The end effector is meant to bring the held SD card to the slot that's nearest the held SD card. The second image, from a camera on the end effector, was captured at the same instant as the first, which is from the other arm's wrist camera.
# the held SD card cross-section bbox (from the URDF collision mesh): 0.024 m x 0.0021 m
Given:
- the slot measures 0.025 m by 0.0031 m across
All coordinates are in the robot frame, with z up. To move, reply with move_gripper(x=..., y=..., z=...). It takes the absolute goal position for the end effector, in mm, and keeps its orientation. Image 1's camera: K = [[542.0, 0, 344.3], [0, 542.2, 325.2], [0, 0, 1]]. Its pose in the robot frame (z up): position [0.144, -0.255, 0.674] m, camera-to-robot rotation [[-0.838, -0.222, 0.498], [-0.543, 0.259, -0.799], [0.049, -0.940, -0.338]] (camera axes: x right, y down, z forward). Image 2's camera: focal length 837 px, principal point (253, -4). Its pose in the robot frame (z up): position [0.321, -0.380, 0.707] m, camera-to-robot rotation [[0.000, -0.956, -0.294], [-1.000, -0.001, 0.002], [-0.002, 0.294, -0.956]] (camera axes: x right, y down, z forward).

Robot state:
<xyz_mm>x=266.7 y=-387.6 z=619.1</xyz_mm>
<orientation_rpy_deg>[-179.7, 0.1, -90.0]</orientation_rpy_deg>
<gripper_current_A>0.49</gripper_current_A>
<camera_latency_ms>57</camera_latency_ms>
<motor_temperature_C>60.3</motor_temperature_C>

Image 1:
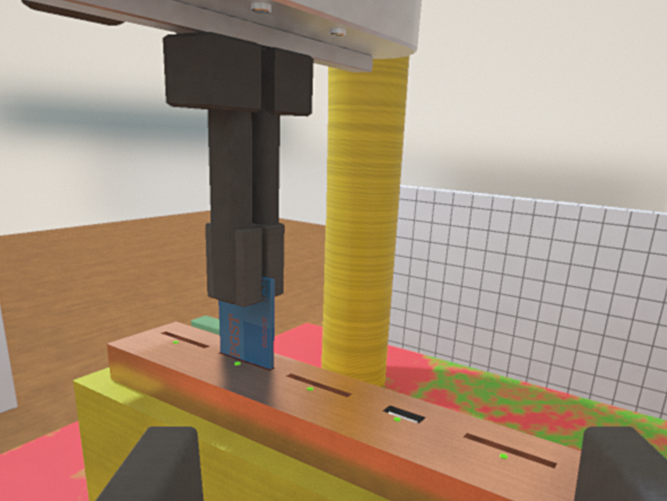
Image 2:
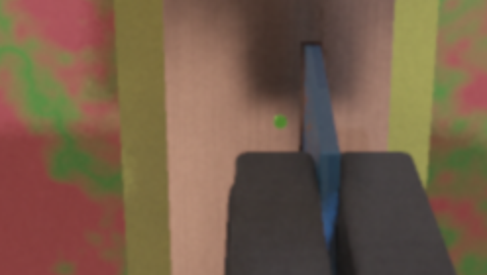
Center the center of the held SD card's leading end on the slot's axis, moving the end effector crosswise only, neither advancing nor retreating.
move_gripper(x=266.9, y=-387.4, z=619.1)
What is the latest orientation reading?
[-179.7, 0.1, -90.0]
